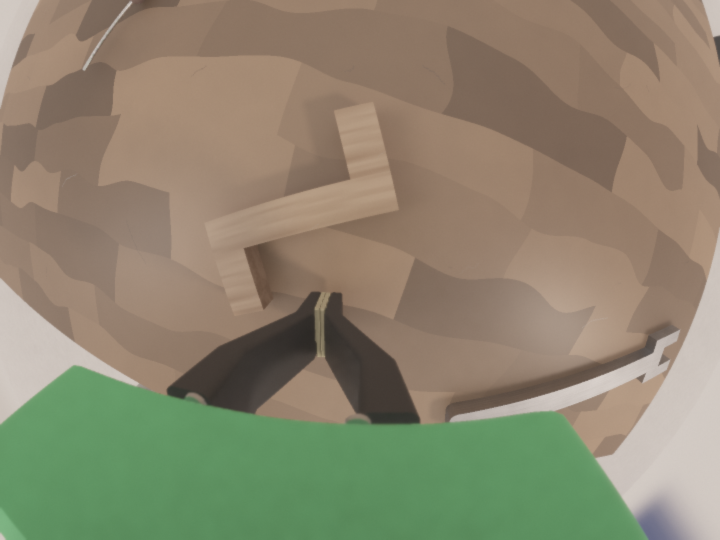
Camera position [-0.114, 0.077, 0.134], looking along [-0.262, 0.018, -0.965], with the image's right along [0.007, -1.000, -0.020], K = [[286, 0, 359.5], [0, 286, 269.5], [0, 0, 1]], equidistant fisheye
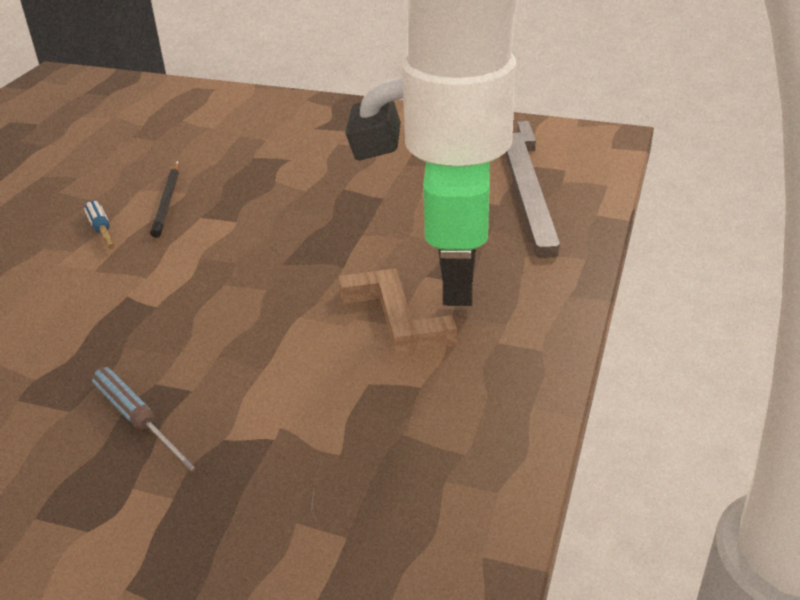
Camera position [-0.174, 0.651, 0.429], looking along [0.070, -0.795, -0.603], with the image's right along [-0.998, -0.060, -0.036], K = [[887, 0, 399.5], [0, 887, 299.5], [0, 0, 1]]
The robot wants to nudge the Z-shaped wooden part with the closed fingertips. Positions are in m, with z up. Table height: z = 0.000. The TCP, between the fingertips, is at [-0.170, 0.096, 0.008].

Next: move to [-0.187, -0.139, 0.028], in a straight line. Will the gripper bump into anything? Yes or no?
No

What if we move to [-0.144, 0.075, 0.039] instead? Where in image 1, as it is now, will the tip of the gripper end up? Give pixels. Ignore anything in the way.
[371, 280]

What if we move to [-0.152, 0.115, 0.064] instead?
[235, 331]

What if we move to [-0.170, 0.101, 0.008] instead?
[315, 314]

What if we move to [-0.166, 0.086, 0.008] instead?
[345, 305]
